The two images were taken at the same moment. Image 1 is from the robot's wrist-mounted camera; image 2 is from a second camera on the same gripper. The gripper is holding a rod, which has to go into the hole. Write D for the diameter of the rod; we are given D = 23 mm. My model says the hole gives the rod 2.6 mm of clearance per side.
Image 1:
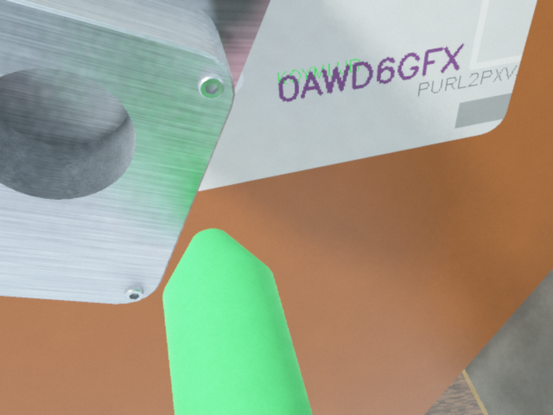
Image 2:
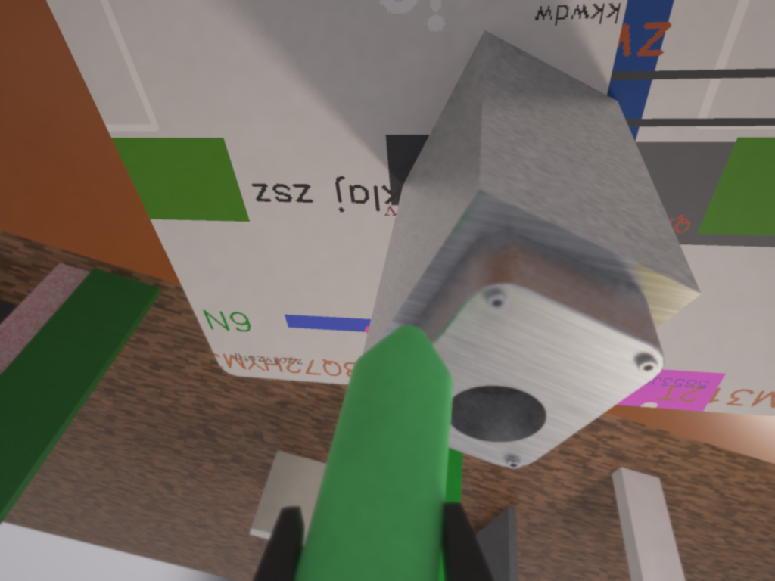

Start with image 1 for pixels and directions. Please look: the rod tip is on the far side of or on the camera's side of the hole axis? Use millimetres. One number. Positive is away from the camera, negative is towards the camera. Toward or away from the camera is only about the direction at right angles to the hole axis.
28

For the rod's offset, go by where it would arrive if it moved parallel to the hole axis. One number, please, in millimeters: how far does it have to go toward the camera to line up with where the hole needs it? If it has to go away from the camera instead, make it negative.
+28 mm

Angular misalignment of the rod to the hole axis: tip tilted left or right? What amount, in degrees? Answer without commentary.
left, 1 degree

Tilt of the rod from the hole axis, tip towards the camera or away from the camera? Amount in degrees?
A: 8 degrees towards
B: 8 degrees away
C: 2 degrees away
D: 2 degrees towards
D

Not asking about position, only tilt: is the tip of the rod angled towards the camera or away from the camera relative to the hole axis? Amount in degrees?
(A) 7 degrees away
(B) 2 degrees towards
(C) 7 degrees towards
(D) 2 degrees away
B
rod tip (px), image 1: (210, 241)
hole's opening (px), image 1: (54, 140)
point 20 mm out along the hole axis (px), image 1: (44, 217)
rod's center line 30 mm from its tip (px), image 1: (233, 362)
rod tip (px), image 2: (409, 337)
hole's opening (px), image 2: (495, 415)
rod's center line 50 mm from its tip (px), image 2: (373, 544)
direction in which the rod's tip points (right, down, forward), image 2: [0.15, -0.65, 0.75]
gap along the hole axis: 1 mm
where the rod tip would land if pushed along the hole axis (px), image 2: (410, 333)
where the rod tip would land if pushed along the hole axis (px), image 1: (209, 237)

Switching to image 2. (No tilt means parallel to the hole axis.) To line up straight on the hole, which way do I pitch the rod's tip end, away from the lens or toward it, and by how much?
Toward the lens, 3°

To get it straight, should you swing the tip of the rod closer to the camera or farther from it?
closer
